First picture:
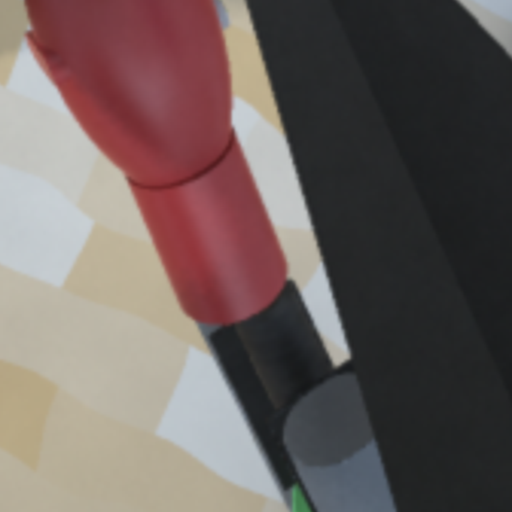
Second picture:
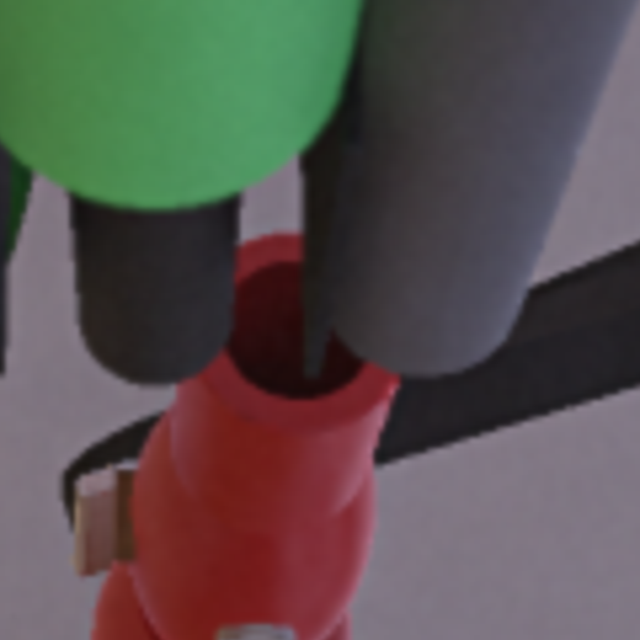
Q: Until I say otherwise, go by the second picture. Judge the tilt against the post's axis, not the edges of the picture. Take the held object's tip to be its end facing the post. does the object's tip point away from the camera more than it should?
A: yes
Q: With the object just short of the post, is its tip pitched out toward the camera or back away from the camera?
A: Back away from the camera
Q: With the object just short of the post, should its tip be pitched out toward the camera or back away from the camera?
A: Out toward the camera
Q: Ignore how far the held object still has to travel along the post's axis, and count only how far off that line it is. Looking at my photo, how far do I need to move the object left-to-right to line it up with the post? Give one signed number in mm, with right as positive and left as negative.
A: -8 mm
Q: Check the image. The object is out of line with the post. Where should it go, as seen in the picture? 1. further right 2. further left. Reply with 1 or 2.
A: 2
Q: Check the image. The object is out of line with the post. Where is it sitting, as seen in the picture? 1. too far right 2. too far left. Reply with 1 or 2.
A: 1
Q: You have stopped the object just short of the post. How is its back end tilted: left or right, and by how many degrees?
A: Left, 2°
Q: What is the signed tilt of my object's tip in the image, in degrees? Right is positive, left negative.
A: 2°
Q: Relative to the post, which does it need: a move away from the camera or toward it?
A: toward
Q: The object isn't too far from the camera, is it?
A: Yes, it is.
